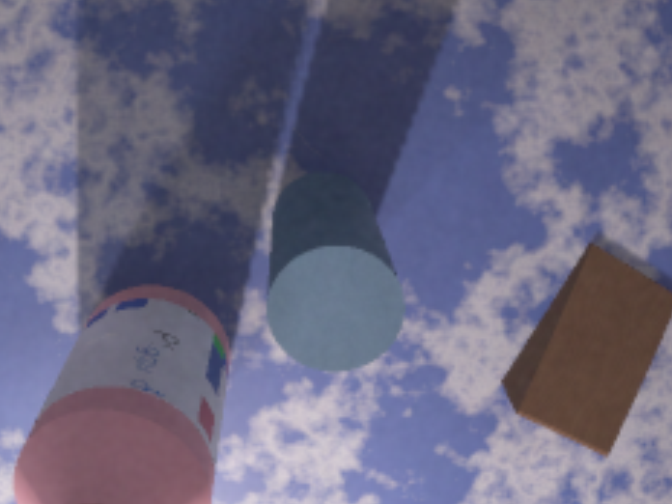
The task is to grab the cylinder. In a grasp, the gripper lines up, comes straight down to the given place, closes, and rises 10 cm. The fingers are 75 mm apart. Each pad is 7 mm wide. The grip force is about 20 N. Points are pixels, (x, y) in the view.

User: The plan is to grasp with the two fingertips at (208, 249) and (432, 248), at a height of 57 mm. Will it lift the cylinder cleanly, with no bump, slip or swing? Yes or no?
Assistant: Yes
